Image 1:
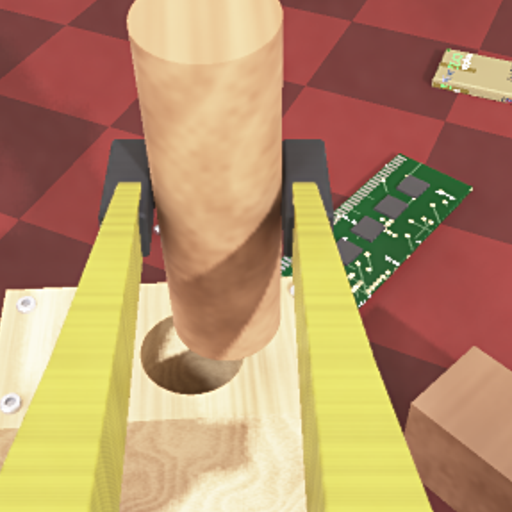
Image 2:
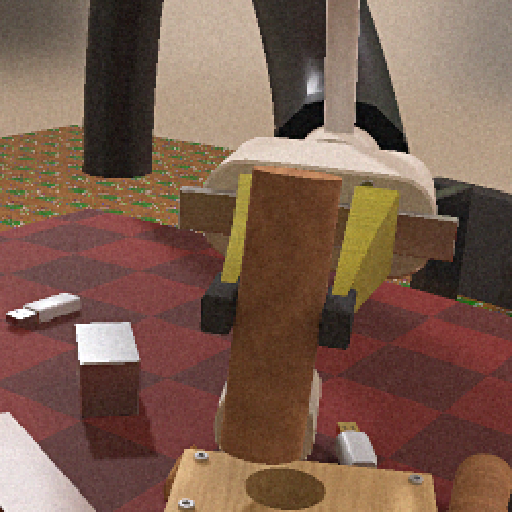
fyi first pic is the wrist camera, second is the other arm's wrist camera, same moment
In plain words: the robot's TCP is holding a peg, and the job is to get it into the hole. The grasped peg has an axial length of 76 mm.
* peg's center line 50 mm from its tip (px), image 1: [214, 143]
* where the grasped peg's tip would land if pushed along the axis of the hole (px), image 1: [227, 350]
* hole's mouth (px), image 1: [192, 351]
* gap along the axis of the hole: 12 mm
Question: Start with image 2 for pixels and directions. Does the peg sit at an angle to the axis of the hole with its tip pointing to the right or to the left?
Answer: left
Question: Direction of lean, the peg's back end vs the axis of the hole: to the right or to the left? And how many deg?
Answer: right, 3 deg
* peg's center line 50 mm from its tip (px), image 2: [284, 271]
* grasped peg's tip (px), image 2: [261, 447]
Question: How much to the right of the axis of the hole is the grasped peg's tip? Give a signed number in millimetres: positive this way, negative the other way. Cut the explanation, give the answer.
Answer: -8
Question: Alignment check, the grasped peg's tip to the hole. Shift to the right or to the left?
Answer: right
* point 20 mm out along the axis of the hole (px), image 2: [290, 425]
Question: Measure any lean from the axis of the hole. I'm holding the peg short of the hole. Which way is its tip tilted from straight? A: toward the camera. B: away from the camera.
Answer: A
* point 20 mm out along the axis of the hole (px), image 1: [189, 289]
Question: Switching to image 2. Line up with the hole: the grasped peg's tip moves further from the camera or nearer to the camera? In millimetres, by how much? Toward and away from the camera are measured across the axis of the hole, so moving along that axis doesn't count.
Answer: 0 mm
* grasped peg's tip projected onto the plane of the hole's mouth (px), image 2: [258, 484]
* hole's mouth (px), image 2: [284, 488]
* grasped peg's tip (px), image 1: [227, 313]
